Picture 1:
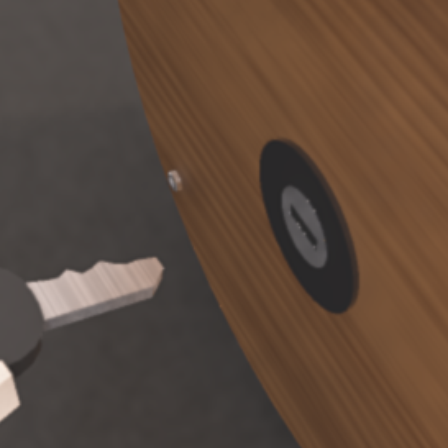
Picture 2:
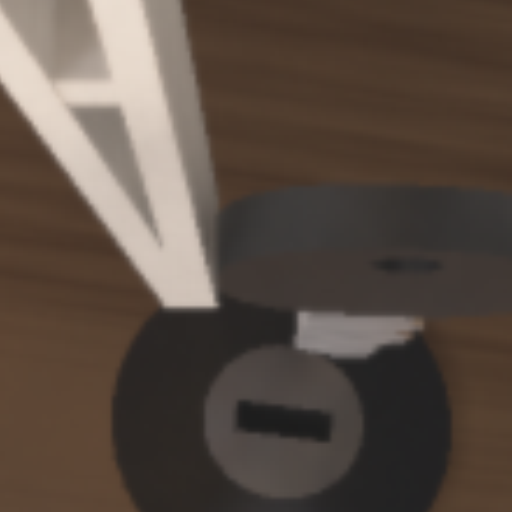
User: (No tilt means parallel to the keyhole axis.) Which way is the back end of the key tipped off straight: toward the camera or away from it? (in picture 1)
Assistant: The back end is tipped toward the camera.

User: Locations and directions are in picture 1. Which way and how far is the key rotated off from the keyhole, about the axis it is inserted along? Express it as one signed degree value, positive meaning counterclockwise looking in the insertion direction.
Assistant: +6°

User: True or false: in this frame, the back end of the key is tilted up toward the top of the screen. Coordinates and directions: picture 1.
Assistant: True

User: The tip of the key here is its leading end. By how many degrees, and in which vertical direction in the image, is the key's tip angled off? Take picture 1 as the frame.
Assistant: 6° down

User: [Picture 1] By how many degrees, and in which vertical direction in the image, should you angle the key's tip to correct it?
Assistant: 6° up

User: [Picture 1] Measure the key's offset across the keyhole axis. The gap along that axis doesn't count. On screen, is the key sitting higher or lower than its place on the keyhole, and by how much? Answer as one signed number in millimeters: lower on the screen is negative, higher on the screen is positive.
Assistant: +3.1 mm

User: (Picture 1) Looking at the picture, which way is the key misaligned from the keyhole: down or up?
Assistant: Up

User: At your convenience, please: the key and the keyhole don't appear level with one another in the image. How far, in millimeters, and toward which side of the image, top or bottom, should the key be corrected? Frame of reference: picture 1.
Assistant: Toward the bottom, 3.1 mm
